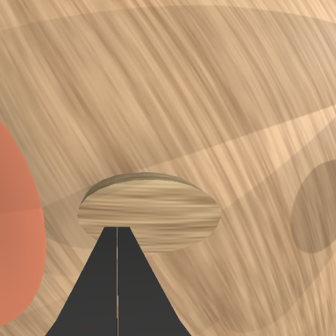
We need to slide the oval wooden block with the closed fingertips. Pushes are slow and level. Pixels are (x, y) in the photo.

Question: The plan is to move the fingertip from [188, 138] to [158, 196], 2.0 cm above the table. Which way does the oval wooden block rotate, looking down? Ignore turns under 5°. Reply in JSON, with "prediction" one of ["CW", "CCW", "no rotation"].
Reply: {"prediction": "no rotation"}
